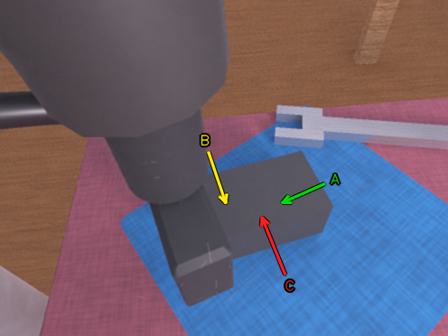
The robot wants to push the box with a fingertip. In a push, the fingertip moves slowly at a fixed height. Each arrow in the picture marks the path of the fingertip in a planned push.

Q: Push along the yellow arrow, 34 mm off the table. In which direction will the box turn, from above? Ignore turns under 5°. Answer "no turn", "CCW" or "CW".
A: CCW
